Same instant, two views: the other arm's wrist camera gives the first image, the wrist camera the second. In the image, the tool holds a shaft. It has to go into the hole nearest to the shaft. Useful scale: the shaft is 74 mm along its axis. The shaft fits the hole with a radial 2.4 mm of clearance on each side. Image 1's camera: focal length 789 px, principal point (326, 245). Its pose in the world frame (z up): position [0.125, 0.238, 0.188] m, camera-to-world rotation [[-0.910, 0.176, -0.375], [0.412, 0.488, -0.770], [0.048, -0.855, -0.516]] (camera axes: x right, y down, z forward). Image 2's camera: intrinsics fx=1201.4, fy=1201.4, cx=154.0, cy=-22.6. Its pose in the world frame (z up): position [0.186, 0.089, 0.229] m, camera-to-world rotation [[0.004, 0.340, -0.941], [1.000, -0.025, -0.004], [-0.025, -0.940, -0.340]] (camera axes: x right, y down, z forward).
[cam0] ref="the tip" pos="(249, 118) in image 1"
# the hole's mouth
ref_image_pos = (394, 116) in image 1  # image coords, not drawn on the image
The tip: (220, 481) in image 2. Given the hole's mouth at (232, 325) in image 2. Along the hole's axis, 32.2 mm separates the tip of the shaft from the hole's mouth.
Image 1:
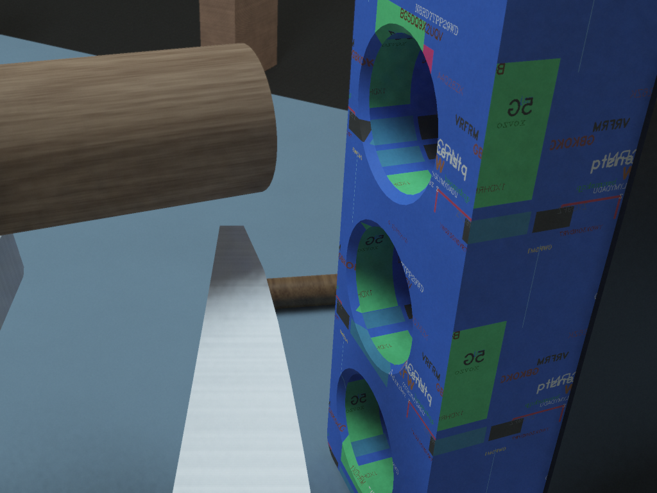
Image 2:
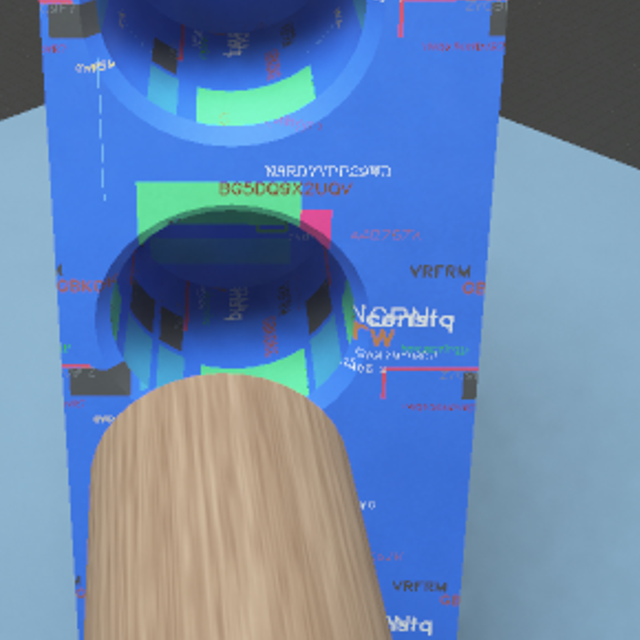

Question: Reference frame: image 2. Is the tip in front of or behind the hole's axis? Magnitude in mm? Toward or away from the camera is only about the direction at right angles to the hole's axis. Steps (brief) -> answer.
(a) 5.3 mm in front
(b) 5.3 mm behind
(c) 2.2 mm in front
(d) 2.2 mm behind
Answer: Image 2: tip at (220, 481), hole at (232, 325)
Image 1: tip at (249, 118), hole at (394, 116)
Let g be the gap along the axis, d the offset away from image 2's camera, and s the offset to the right in image 2
s ≈ -1.9 mm
In image 2 it looks 17.3 mm out along the axis: 0.59 g + 0.81 d + 0.01 s = 17.3
In image 1 it looks 29.5 mm out along the axis: 0.9 g + 0.17 d - 0.4 s = 29.5
Solving: g = 32.3 mm, d = -2.2 mm
=> c
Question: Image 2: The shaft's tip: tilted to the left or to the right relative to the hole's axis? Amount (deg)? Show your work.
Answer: Tip at (220, 481)
10 mm back along its center line: (226, 548)
If it were straight, that would be at (220, 549)
The difference has a component of 6.1 px to the right
At about 9.27 px/mm, that's 6.1 / 9.27 = 0.7 mm
Its rear end leans asin(0.7 / 10) = 4° that way, so its tip points to the left
=> 4° left
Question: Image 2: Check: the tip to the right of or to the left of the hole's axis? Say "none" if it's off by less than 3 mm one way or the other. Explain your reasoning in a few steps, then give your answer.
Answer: Tip at (220, 481), hole at (232, 325)
Gap along the axis ≈ 32.2 mm
Pushed straight in, it lands at (218, 313)
Its miss has a component of 13.2 px to the left
Scale that way ≈ 7.09 px/mm
Offset = 13.2 / 7.09 = 1.9 mm
=> none
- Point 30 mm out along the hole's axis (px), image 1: (262, 130)
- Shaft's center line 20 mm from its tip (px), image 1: (152, 131)
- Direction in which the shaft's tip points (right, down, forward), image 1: [0.90, -0.18, 0.39]
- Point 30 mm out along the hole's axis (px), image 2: (236, 480)
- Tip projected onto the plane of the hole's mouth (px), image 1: (391, 104)
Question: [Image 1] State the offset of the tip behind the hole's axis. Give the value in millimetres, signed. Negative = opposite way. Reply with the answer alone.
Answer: 0.9
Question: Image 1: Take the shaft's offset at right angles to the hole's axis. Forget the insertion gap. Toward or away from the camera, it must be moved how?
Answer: Toward the camera
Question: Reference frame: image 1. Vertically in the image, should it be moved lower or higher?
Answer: Lower
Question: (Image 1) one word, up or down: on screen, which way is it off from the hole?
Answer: up
